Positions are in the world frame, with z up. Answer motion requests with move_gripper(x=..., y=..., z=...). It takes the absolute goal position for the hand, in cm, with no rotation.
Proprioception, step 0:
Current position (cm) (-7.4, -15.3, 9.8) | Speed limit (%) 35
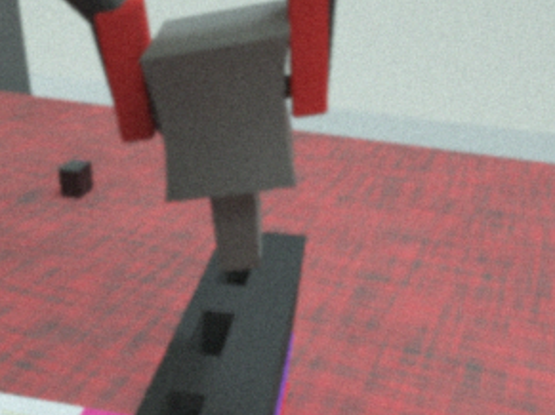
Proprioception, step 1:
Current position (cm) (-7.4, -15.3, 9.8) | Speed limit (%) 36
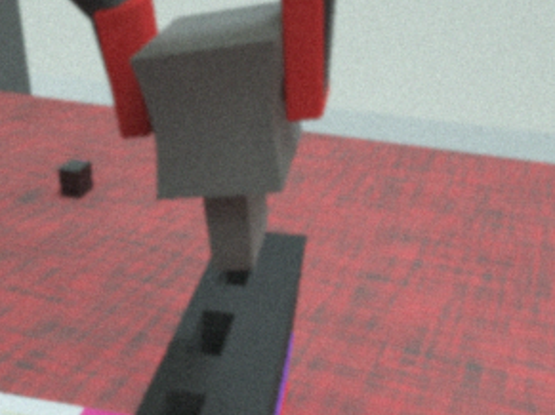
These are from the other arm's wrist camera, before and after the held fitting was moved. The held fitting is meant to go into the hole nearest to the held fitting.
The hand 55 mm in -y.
move_gripper(x=-7.4, y=-20.8, z=9.8)
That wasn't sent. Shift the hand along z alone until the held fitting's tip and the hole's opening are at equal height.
move_gripper(x=-7.4, y=-15.3, z=7.1)
